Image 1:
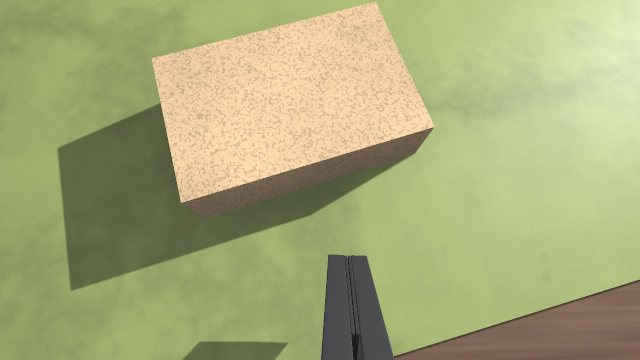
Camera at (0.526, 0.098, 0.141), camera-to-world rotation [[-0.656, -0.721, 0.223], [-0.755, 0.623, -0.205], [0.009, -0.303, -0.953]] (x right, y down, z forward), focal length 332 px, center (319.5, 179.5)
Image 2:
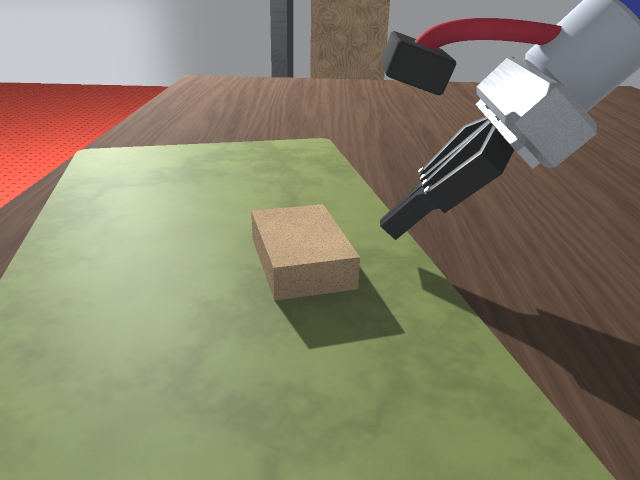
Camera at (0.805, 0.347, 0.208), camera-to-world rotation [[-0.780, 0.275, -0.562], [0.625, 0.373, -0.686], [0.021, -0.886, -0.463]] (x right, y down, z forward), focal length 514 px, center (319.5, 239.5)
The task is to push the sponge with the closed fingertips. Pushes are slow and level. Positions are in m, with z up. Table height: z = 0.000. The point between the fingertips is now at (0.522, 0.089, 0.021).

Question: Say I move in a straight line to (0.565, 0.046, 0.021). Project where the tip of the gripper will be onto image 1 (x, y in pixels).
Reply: (352, 119)

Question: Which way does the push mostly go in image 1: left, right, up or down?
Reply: up

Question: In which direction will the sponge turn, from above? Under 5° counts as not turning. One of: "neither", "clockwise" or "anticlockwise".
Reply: anticlockwise
